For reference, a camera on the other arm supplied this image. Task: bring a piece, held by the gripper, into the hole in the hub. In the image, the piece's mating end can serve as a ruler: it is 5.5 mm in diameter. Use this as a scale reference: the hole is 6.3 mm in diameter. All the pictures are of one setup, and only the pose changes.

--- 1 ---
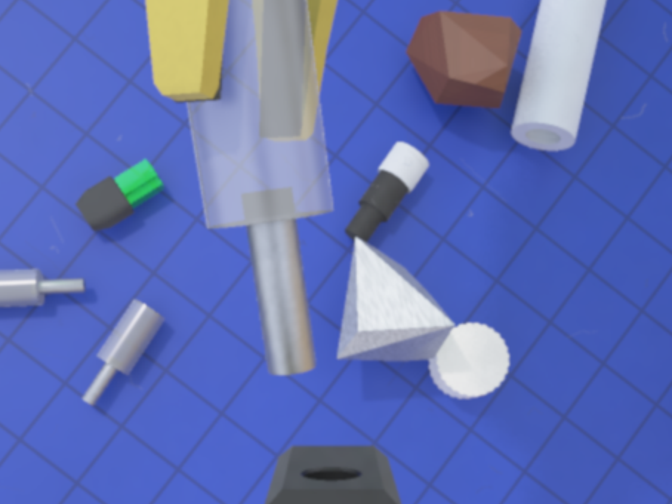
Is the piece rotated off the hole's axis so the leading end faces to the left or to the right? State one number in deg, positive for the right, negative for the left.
8
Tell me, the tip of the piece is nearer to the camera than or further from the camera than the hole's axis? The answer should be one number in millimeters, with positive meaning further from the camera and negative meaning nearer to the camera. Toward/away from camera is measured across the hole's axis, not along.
2
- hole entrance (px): (331, 473)
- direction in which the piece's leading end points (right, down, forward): [0.13, 0.96, 0.25]

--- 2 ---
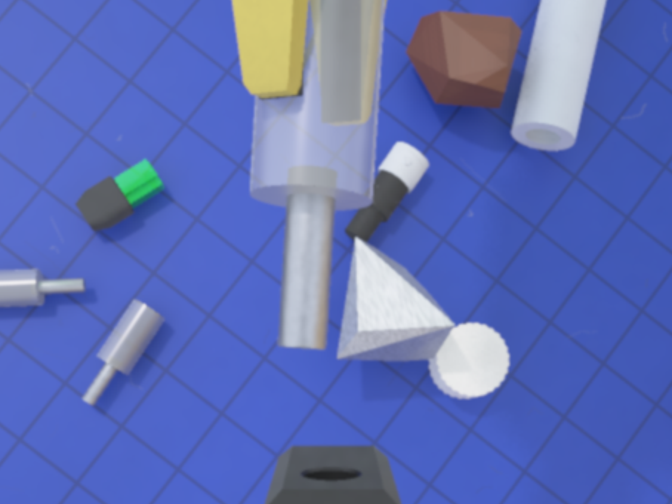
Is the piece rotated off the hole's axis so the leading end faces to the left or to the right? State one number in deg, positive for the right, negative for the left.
-4
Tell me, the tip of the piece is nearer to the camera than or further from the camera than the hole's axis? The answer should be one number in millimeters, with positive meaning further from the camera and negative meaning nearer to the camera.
2
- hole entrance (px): (331, 473)
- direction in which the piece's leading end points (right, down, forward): [-0.06, 1.00, 0.02]
